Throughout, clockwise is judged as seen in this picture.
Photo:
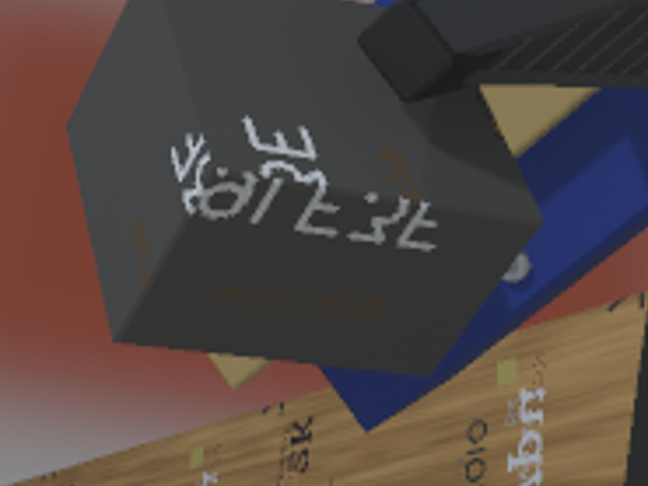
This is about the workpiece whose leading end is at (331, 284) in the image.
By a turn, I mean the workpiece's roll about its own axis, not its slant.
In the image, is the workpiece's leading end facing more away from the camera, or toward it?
toward
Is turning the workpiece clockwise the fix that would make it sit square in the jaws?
yes
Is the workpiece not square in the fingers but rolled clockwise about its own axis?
no
